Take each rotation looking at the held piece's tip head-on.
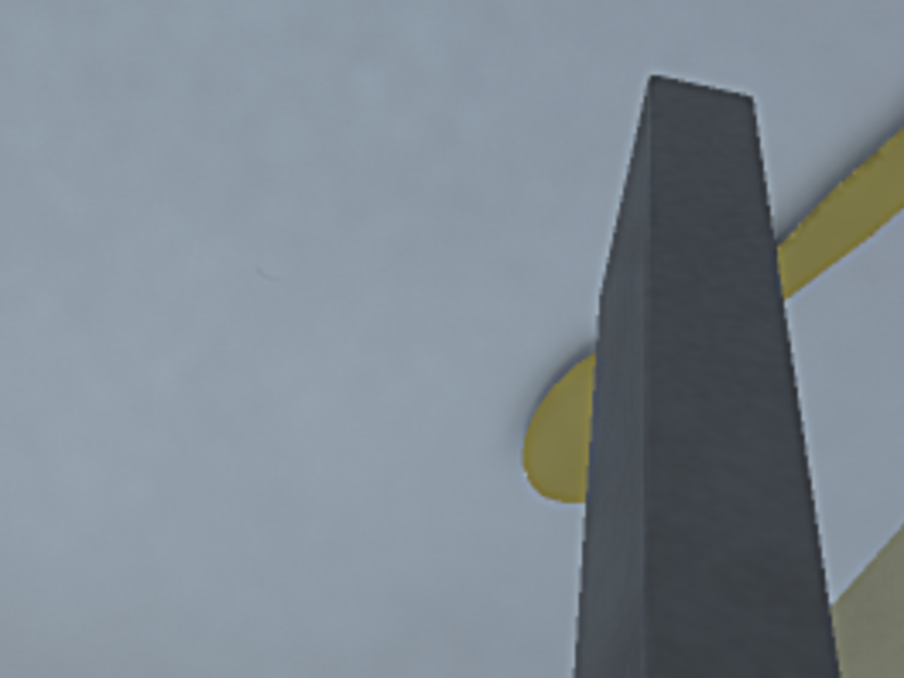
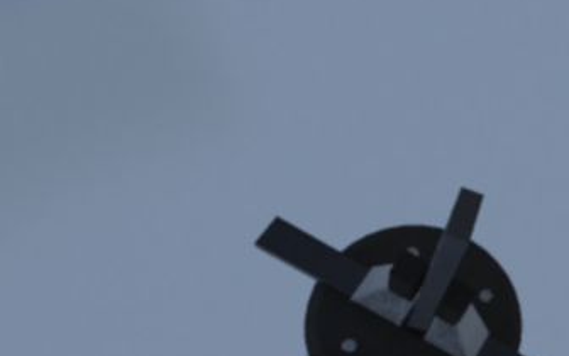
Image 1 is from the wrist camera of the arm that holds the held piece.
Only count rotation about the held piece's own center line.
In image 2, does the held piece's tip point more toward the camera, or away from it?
toward

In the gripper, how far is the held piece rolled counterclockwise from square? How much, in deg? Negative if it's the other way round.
13.8

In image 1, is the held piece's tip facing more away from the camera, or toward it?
away

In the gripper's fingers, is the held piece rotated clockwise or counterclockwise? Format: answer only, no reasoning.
counterclockwise
